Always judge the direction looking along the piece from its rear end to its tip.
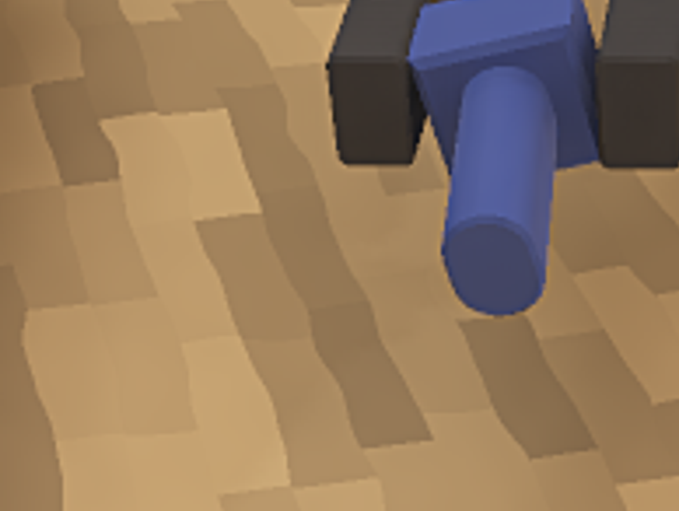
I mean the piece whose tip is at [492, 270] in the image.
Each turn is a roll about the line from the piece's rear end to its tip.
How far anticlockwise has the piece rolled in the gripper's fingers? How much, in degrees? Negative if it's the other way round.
-12
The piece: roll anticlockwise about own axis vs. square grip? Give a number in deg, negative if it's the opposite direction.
-12
